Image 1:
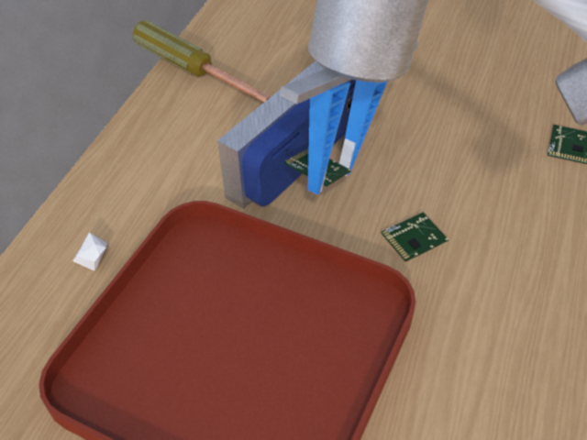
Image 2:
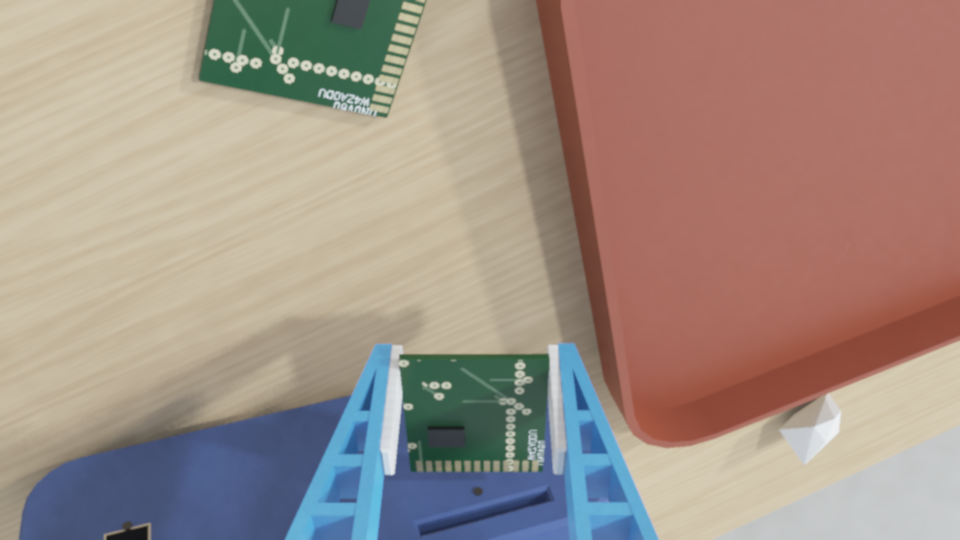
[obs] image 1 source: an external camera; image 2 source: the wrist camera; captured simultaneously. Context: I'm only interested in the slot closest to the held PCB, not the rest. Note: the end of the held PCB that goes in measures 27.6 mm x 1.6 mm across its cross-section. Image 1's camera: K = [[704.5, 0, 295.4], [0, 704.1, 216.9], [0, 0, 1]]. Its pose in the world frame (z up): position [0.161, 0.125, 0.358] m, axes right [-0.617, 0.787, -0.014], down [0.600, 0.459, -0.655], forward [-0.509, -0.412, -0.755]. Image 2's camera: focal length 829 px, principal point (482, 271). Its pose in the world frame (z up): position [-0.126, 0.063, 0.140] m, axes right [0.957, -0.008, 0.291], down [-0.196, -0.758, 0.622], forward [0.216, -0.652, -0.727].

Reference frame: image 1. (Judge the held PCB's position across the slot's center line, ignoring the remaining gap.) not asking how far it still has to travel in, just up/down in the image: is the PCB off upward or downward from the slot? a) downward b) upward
a
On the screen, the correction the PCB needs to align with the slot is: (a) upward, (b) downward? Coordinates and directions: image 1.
(a) upward
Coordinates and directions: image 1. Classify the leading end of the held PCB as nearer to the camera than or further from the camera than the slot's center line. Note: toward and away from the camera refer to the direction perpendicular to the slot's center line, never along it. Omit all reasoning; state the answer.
Further
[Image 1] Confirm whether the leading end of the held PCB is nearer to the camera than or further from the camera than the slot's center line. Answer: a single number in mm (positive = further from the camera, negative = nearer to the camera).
4.2
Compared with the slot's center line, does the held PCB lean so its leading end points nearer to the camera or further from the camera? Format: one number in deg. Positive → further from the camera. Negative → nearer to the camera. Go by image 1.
0
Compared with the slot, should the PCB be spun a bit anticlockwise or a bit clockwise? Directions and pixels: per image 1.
anticlockwise
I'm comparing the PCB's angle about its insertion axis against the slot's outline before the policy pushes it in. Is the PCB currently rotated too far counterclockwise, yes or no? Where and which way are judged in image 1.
No.
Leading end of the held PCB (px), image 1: (296, 155)
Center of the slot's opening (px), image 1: (286, 144)
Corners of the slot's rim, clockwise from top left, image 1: (272, 155), (300, 131), (300, 134), (272, 158)
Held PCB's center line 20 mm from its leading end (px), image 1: (321, 168)
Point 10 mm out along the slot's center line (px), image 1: (299, 151)
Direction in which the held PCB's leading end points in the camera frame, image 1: [-0.79, -0.46, 0.41]
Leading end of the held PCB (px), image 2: (476, 469)
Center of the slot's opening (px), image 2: (484, 510)
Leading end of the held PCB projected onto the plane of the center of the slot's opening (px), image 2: (477, 490)
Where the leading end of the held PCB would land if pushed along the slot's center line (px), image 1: (287, 150)
